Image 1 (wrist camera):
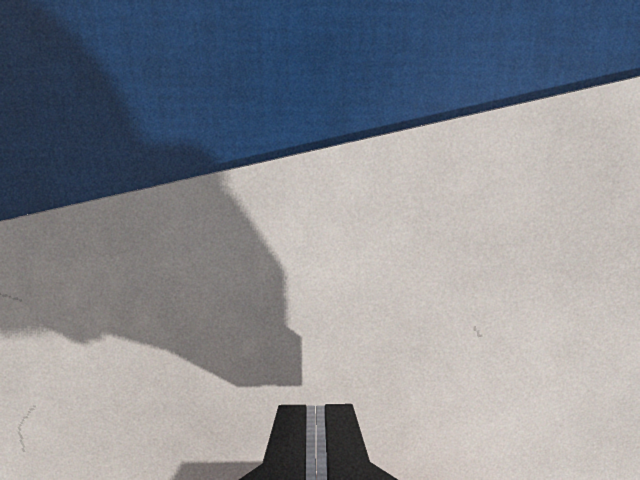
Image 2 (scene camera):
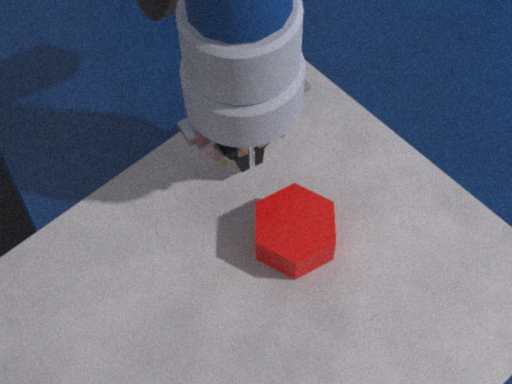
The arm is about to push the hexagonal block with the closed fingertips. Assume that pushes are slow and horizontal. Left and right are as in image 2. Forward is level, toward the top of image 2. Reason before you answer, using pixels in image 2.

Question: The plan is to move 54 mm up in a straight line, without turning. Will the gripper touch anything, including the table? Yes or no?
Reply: Path of the gripper's tip: [247, 160] to [244, 113]
Height above the table: 14 mm to 68 mm
Nothing is in the way.
Answer: No
